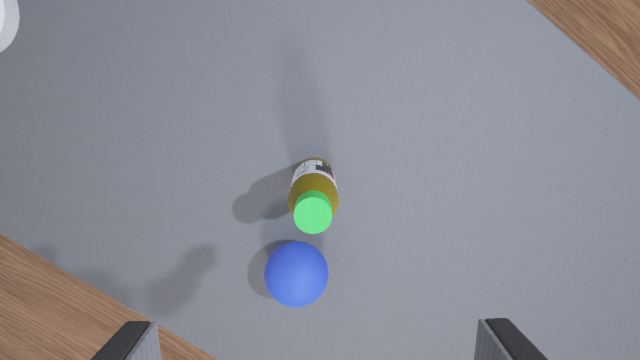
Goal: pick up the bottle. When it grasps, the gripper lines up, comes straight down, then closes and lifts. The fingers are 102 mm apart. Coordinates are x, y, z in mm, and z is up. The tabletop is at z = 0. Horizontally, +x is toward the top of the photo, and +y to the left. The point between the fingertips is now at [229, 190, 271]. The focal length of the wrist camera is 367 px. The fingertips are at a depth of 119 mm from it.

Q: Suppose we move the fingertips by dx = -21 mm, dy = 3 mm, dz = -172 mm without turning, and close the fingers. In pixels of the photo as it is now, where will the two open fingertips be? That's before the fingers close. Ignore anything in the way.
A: [249, 220] and [377, 219]

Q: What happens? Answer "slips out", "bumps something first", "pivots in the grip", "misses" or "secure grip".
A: secure grip

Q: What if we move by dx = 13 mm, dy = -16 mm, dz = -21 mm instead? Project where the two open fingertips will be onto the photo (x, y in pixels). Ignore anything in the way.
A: [222, 276] and [497, 274]

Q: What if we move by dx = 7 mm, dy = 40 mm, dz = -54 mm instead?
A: [119, 251] and [341, 250]

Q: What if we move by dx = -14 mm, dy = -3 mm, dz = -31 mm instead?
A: [203, 322] and [448, 320]

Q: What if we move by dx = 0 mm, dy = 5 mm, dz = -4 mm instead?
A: [150, 335] and [455, 332]
